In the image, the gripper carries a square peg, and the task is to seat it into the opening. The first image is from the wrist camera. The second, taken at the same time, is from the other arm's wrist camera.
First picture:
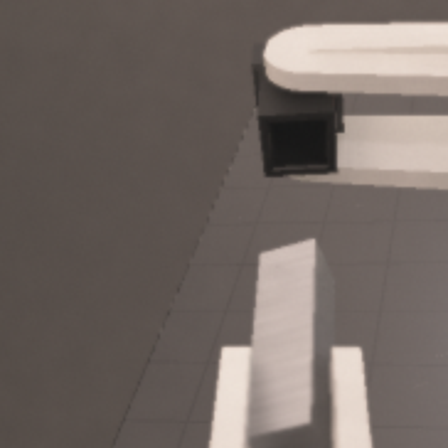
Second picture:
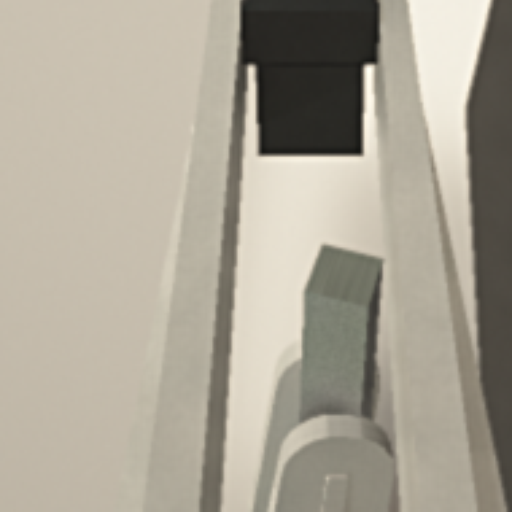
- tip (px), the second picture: (344, 274)
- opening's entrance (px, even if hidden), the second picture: (310, 122)
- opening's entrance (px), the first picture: (298, 145)

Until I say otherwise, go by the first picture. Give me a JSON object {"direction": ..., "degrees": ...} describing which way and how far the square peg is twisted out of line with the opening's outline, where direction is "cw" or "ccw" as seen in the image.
{"direction": "ccw", "degrees": 17}

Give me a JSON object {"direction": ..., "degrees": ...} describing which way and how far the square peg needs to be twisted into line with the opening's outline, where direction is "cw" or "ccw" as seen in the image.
{"direction": "cw", "degrees": 17}
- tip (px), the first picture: (298, 267)

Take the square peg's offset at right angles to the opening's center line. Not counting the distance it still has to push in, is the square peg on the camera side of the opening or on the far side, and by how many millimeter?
On the far side, 4.7 mm.

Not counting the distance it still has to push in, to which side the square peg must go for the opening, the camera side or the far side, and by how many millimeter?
To the camera side, 4.7 mm.
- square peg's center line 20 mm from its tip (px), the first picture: (293, 356)

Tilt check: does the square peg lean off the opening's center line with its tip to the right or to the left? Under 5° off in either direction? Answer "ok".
ok

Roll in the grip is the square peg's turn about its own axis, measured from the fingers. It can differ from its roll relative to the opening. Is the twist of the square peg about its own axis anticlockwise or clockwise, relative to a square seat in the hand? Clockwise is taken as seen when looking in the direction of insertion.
anticlockwise
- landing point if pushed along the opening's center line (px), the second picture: (346, 121)
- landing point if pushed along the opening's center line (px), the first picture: (299, 166)

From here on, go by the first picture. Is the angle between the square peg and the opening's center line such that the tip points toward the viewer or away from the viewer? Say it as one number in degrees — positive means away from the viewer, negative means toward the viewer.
2
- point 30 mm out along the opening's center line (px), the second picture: (311, 290)
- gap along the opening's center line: 27.0 mm
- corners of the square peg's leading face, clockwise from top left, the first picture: (260, 253), (315, 238), (335, 280), (281, 294)
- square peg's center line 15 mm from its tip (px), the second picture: (340, 348)
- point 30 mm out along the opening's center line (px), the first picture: (297, 257)
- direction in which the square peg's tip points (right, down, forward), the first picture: [0.04, -0.63, 0.78]
